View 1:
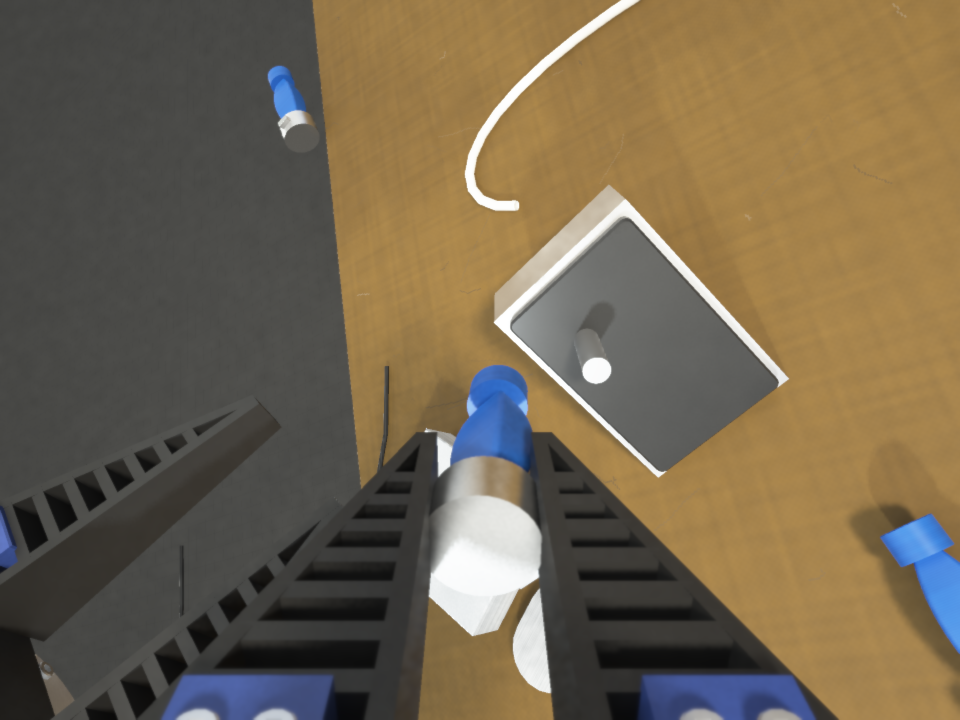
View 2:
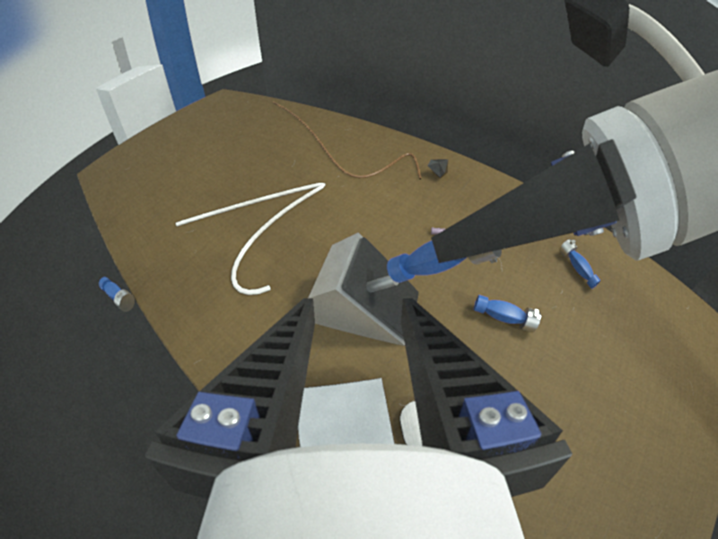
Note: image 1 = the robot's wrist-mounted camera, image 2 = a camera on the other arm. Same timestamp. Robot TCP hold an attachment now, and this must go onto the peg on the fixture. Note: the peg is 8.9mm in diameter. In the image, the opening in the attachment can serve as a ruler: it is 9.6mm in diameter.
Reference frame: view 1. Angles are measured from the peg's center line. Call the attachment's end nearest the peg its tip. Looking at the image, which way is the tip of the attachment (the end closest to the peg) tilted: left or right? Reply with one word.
right

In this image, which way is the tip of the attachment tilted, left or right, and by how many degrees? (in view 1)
Right, 3 degrees

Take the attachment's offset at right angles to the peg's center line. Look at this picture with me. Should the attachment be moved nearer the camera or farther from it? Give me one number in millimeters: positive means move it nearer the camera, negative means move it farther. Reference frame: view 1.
-10 mm

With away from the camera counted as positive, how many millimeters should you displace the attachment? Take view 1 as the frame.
10 mm

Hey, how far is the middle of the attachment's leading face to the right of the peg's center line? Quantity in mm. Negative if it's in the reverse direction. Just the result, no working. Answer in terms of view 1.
-30

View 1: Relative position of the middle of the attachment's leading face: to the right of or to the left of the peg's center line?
Left

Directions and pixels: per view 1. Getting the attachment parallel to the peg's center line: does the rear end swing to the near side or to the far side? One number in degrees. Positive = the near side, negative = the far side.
-1

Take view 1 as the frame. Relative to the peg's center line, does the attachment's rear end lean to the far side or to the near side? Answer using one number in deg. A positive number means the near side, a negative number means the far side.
1
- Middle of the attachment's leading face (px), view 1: [498, 390]
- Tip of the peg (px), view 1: [596, 370]
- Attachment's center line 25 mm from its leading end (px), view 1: [494, 434]
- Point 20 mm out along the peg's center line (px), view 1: [606, 399]
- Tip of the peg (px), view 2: [395, 279]
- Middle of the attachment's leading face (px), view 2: [395, 270]
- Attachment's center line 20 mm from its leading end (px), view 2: [420, 261]
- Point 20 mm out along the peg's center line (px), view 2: [416, 272]
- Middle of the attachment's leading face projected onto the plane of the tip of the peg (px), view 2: [368, 279]
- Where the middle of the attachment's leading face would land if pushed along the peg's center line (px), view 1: [498, 357]
